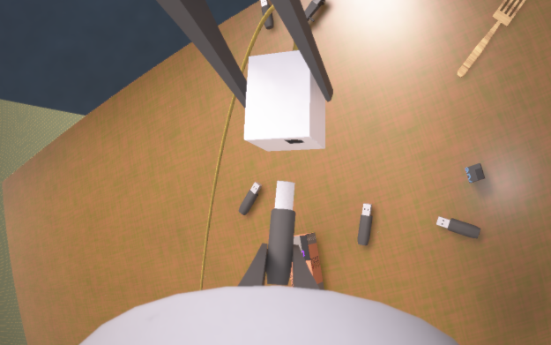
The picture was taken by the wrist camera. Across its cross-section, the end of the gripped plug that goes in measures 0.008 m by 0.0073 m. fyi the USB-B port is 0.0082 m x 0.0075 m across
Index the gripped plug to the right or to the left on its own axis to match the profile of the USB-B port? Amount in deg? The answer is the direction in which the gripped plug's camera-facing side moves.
Left, 20.3°
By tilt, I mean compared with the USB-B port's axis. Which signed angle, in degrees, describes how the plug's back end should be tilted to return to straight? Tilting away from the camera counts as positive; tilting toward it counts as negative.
+8.0°
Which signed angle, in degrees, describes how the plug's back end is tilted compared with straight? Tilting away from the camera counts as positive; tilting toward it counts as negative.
-8.0°
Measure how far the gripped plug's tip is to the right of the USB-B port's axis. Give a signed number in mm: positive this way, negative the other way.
-4
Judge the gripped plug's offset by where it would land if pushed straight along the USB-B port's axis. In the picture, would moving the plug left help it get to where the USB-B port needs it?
No
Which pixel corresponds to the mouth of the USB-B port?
(294, 141)
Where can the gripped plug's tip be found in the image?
(285, 183)
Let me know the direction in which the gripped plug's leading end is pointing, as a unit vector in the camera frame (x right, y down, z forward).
[0.07, -0.92, 0.39]
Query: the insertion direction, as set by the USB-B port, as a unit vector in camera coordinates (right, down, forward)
[0.01, -0.97, 0.25]
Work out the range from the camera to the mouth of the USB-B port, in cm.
18.3 cm
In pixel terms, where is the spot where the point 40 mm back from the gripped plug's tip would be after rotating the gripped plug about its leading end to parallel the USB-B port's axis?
(284, 278)
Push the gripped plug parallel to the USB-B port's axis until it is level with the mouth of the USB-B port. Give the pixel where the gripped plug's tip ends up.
(286, 138)
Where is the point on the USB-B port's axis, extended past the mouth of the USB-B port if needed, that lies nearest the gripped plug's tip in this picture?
(294, 185)
